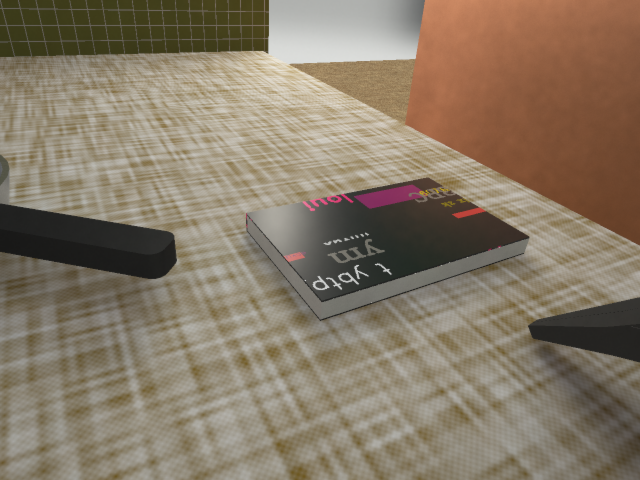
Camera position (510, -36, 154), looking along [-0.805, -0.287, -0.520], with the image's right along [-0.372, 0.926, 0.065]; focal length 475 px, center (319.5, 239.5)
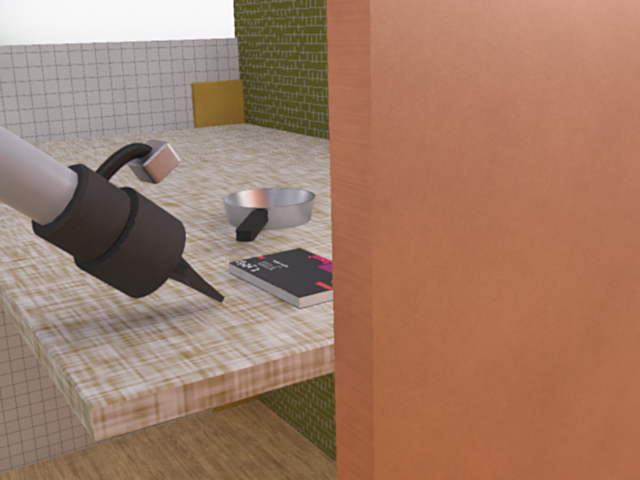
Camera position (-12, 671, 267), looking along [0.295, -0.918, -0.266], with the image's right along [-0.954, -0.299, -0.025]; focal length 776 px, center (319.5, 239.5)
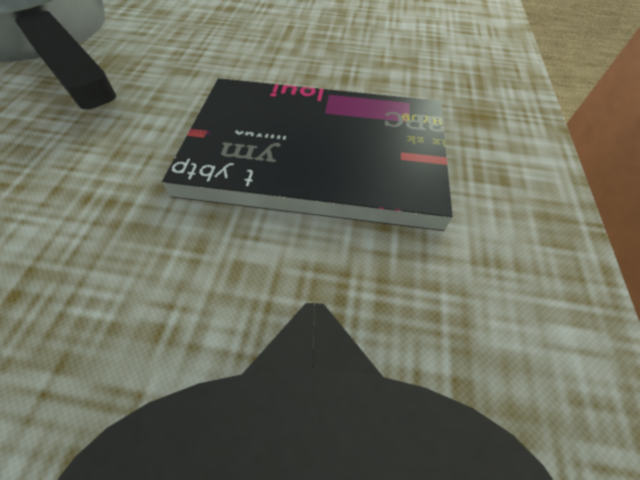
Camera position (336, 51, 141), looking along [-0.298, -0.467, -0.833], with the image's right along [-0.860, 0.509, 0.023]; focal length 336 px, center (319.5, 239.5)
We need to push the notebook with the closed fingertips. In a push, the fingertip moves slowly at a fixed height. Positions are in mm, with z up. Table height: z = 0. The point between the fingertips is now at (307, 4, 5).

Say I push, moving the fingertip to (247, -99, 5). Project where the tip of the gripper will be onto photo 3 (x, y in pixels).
(316, 127)

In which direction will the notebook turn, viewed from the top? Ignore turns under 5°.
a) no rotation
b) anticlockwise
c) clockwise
a

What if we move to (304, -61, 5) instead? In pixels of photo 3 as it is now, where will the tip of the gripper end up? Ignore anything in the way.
(258, 203)

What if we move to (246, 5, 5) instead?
(426, 249)

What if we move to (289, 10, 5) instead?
(358, 299)
